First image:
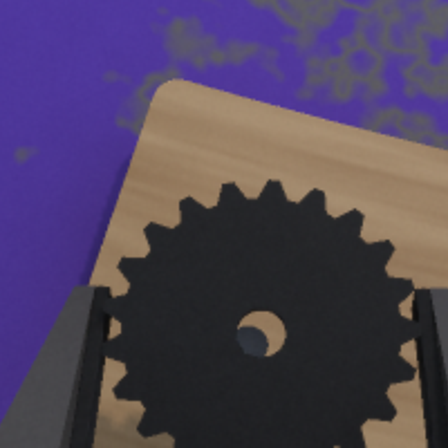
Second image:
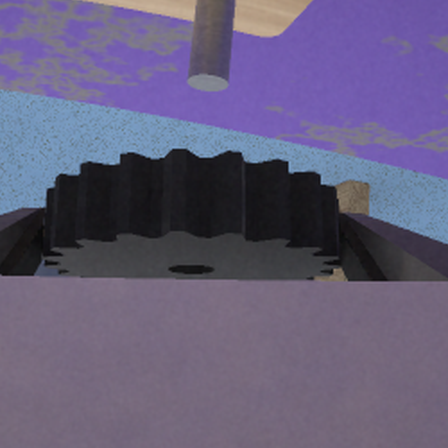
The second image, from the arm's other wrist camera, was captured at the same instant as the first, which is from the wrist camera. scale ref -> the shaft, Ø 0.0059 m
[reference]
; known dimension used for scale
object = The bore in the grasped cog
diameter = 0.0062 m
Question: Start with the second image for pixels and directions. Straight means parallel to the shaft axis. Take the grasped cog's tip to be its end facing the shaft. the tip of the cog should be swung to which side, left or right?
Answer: right

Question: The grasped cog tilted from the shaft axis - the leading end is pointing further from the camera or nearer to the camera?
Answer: further

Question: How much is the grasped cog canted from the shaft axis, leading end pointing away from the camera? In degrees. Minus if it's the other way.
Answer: 5

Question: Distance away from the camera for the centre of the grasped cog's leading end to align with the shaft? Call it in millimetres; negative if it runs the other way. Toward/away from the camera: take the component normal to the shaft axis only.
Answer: 0

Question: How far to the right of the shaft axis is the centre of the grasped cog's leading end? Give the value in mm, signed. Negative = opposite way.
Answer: 0
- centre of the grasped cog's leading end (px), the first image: (261, 334)
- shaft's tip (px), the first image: (248, 344)
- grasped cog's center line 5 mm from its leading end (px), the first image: (261, 333)
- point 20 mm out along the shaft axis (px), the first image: (259, 329)
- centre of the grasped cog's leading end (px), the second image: (192, 204)
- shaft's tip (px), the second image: (207, 83)
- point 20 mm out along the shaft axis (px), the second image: (194, 220)
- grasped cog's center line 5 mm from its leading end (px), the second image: (191, 240)
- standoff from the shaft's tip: 18 mm
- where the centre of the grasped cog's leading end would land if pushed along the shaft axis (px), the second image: (204, 81)
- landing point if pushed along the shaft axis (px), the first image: (250, 347)

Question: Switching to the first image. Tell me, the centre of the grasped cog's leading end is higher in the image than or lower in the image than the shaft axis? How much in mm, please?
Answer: 0 mm
